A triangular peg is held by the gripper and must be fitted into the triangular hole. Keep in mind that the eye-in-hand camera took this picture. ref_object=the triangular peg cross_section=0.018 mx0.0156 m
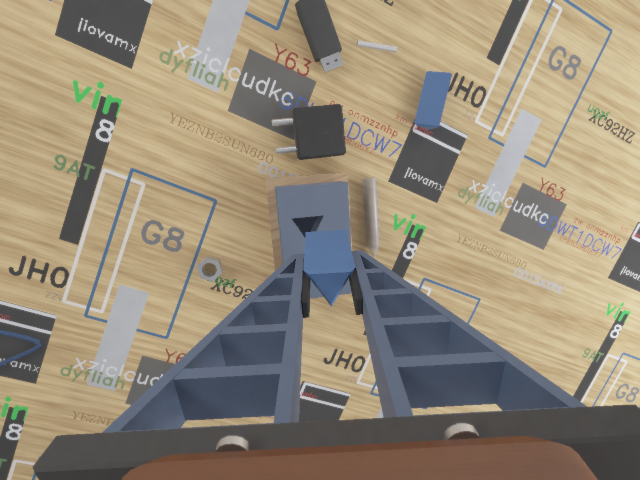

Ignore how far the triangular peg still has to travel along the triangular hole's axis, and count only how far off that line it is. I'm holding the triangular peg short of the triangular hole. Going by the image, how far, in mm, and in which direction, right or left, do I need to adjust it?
1.1 mm, right

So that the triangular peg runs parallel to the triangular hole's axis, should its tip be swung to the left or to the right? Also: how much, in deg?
8.1° left

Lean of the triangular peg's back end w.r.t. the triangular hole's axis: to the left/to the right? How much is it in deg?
8.1° left

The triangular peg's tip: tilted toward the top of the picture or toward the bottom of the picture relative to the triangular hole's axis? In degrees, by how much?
11.0° up

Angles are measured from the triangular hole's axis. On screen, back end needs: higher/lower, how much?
Higher, 11.0°

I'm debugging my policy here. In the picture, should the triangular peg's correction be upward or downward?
Downward

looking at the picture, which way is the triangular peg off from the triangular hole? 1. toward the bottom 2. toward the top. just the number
2
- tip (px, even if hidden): (326, 240)
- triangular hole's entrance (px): (308, 226)
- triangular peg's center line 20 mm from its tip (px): (328, 260)
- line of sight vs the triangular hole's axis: 11.9°
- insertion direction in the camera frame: [-0.16, -0.20, 0.97]

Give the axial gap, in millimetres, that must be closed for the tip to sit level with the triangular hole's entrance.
Unclear from nearly end-on: roughly 65 to 88 mm. A look from the side would settle it.
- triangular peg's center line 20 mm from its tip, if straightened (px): (335, 251)
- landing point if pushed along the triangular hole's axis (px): (306, 217)
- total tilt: 13.7°
